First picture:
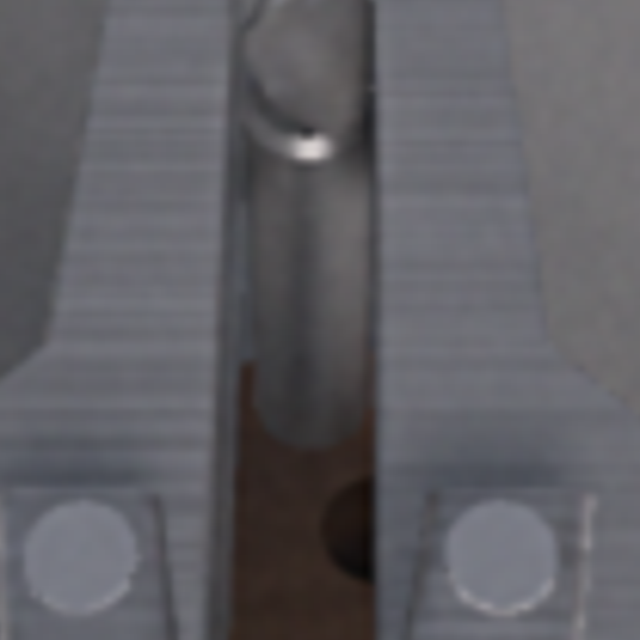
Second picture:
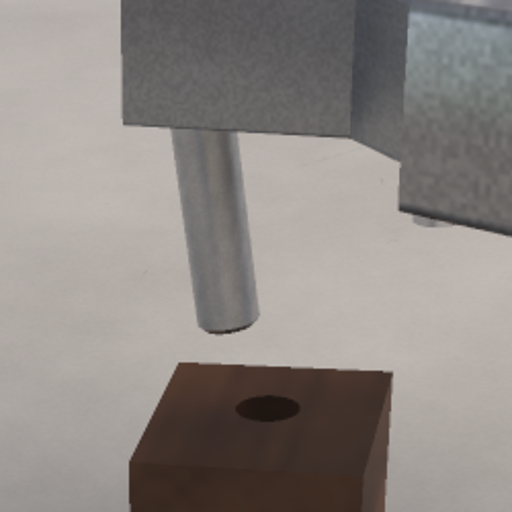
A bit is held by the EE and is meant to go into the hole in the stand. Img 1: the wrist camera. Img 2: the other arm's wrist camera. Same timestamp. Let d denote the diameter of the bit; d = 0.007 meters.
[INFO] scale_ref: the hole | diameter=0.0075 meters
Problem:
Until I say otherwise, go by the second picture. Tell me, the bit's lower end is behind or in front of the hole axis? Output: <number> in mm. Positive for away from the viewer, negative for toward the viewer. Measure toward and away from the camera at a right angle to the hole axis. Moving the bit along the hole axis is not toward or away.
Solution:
-3
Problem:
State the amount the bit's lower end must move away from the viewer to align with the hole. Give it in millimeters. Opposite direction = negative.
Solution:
3
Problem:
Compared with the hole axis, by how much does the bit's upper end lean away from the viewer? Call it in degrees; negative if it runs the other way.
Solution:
3
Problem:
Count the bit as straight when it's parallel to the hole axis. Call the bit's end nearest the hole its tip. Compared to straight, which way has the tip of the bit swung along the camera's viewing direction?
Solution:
Toward the camera
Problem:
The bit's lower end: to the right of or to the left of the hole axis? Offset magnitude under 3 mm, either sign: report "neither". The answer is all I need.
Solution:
left
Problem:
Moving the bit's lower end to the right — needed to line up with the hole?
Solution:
yes
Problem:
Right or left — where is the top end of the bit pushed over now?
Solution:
It is pushed over to the left.
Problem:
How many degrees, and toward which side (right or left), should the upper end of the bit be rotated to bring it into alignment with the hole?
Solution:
8° to the right
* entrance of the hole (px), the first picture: (377, 529)
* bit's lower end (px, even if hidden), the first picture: (312, 406)
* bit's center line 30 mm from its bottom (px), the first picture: (308, 102)
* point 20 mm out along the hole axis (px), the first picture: (379, 405)
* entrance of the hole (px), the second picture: (267, 408)
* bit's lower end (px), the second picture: (229, 325)
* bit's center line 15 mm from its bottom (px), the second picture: (212, 195)
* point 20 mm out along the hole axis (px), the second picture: (271, 243)
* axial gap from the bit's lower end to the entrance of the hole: 12 mm
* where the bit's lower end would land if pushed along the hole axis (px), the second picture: (227, 419)
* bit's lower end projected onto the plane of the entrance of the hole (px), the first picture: (315, 477)
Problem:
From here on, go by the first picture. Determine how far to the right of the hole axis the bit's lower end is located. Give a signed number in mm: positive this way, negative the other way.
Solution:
-4
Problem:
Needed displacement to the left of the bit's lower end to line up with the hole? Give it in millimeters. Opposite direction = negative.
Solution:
-4
